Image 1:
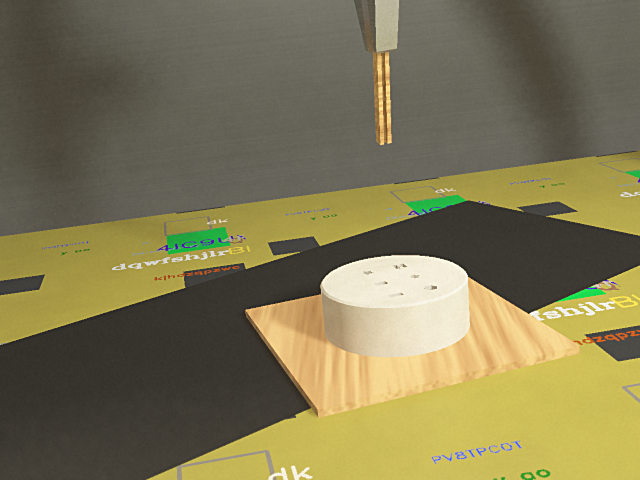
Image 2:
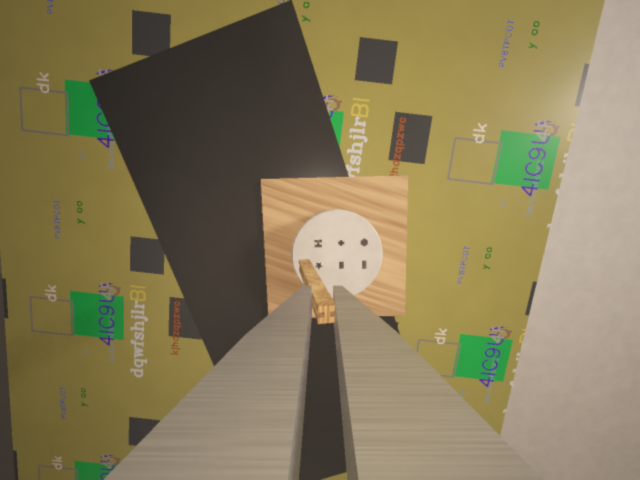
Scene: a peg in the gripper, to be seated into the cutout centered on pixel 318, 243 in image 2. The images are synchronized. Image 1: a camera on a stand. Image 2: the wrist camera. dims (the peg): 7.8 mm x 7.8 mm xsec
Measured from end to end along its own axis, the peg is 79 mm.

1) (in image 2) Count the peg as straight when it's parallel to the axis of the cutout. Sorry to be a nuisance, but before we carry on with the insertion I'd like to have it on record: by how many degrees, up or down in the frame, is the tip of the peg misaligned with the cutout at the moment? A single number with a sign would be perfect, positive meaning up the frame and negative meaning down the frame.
+2°
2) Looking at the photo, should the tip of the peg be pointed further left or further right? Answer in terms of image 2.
It should be pointed further right.
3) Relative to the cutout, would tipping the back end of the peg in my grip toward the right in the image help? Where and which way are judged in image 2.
No
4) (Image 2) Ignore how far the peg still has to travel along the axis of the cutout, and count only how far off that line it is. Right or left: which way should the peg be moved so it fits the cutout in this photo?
right
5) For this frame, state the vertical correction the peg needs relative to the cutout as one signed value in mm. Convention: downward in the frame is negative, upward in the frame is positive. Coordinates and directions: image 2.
+2 mm
